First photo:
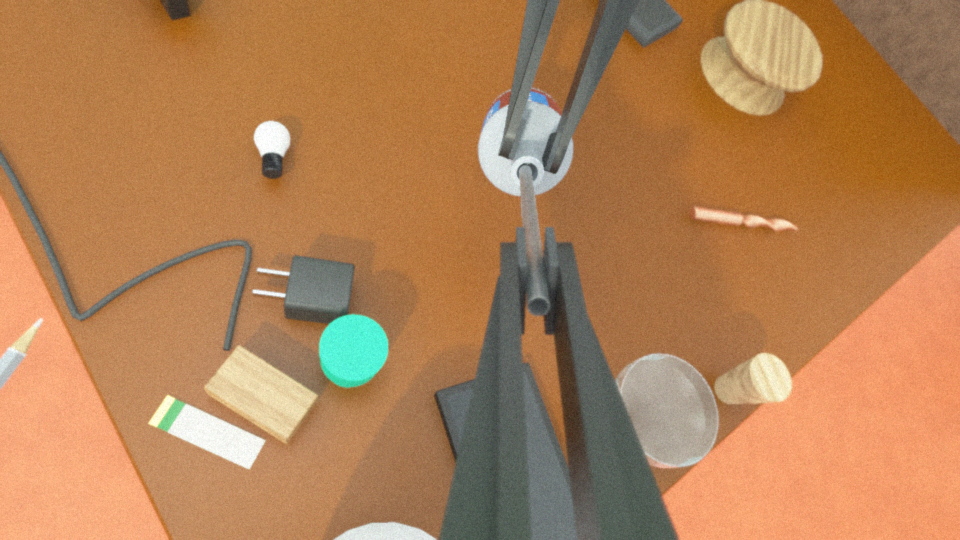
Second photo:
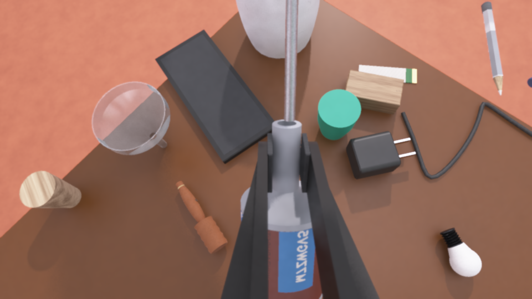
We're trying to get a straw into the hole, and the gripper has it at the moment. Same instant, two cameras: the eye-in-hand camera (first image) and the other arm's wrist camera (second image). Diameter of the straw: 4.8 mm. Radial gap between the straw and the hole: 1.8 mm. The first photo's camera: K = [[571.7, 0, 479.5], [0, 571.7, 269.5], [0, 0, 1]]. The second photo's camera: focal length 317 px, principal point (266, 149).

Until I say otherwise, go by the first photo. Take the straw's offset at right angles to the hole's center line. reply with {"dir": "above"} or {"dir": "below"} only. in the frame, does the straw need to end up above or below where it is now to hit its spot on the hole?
{"dir": "below"}
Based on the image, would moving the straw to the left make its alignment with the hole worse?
Yes
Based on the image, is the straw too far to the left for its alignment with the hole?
Yes
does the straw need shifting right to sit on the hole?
yes
